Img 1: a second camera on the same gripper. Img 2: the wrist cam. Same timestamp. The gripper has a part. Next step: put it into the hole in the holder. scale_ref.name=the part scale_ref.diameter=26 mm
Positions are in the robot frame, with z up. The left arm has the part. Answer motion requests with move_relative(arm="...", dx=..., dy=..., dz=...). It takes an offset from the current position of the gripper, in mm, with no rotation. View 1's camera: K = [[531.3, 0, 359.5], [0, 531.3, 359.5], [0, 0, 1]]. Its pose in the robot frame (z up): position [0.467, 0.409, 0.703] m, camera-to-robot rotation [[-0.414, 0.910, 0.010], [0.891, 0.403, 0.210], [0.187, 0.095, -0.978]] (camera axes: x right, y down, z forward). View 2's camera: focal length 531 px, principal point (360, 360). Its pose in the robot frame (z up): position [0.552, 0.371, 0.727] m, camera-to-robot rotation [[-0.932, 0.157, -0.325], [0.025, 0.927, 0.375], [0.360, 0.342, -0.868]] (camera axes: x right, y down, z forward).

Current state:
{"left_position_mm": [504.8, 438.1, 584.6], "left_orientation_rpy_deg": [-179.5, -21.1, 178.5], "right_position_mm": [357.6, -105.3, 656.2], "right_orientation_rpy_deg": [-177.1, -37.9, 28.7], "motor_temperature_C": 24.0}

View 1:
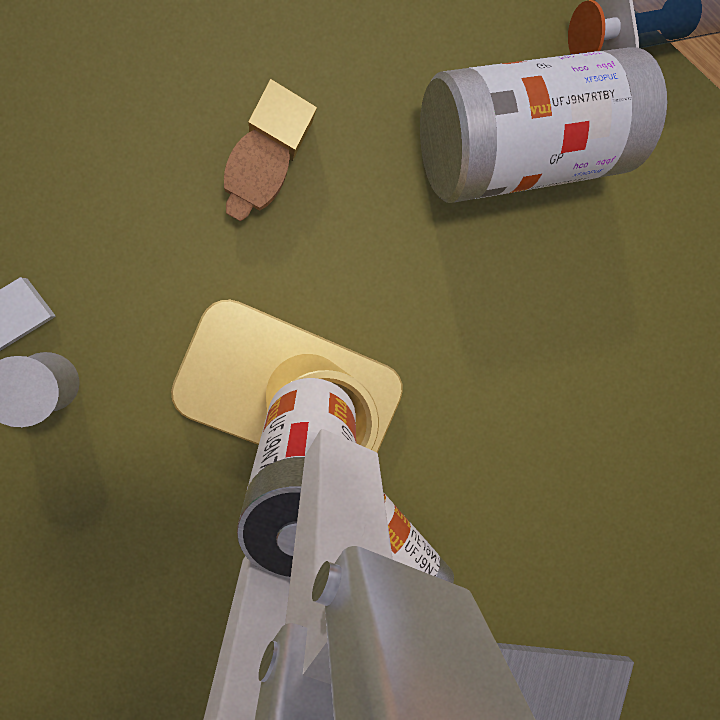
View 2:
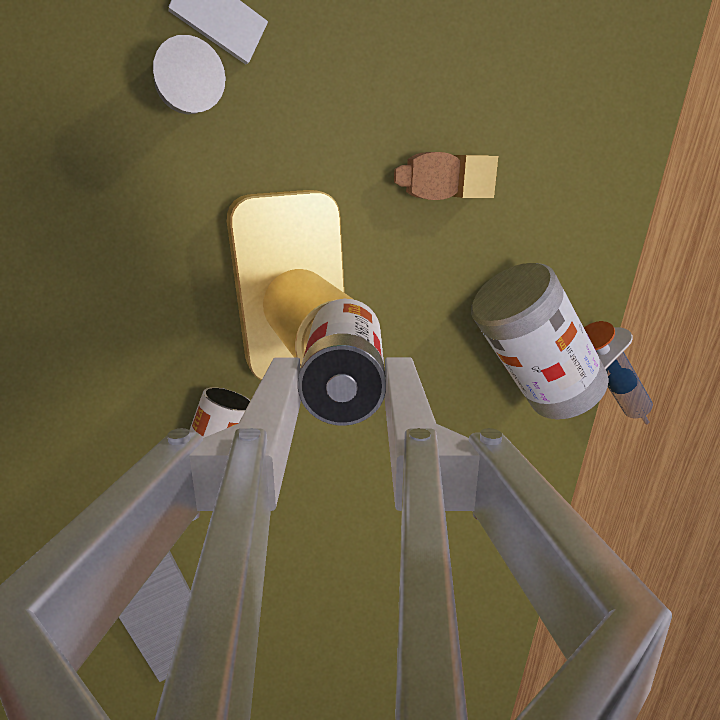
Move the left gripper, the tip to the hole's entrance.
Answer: move_relative(arm="left", dx=1.7, dy=5.8, dz=-4.8)

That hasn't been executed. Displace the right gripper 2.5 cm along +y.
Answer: move_relative(arm="right", dx=0.0, dy=25.0, dz=0.0)
